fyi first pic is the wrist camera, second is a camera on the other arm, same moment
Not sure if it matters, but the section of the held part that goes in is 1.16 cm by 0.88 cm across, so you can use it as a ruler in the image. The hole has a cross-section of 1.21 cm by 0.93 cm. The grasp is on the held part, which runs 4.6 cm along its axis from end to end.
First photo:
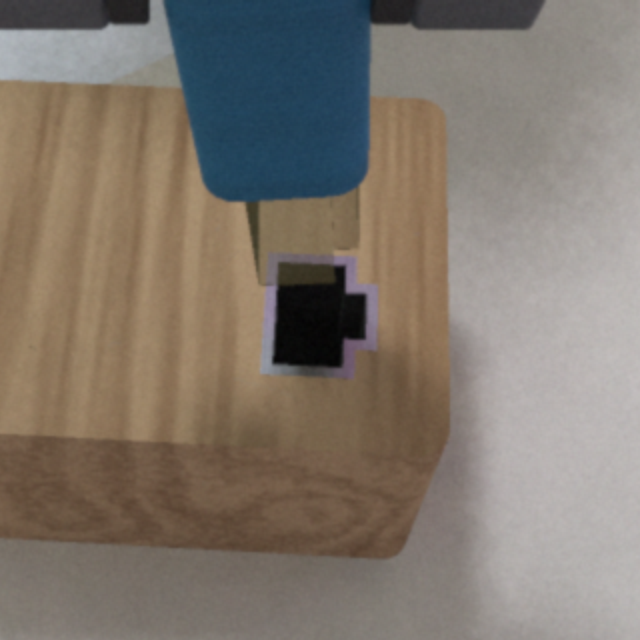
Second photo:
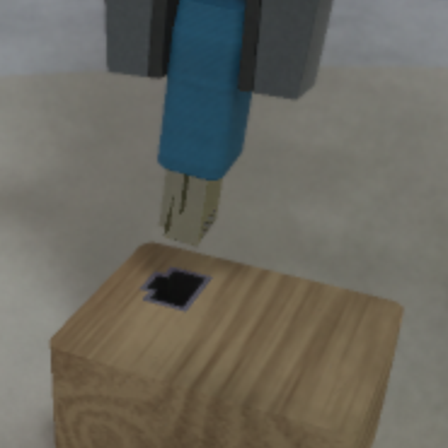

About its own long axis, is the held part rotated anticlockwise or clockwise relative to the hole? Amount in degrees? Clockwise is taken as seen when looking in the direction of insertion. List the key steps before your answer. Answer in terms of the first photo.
Across its bottom, its midline runs from (246, 233) to (345, 227)
Matched to the hole, that would run from (246, 230) to (345, 230)
So it's rolled about 3° anticlockwise
Answer: 3° anticlockwise
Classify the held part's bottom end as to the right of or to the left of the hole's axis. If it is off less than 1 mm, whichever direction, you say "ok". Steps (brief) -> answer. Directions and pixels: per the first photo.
Bottom at (295, 230), hole at (310, 314)
Gap along the axis ≈ 13.9 mm
Pushed straight in, it lands at (291, 312)
Its miss has a component of 18.6 px to the left
Scale that way ≈ 9.83 px/mm
Offset = 18.6 / 9.83 = 1.9 mm
Answer: left
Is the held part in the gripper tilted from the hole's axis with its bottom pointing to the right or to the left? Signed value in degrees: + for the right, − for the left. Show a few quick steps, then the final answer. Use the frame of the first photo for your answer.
Bottom at (295, 230)
20 mm back along its center line: (279, 62)
If it were straight, that would be at (304, 61)
The difference has a component of 25.3 px to the left
At about 14.02 px/mm, that's 25.3 / 14.02 = 1.8 mm
Its tail end leans asin(1.8 / 20) = 5° that way, so its bottom points to the right
Answer: 5
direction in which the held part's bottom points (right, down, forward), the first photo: [0.09, 0.38, 0.92]
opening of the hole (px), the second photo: (178, 288)
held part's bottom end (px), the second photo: (190, 228)
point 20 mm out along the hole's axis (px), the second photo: (182, 198)
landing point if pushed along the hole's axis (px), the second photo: (187, 290)
